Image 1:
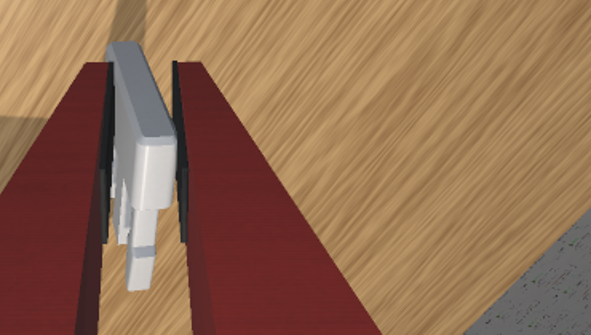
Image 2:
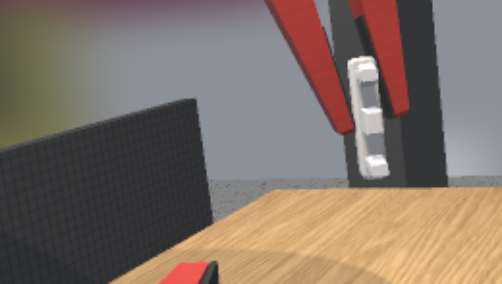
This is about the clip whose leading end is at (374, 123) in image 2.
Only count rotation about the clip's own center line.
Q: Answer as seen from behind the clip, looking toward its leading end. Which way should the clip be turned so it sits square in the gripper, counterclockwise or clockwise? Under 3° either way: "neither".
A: Clockwise
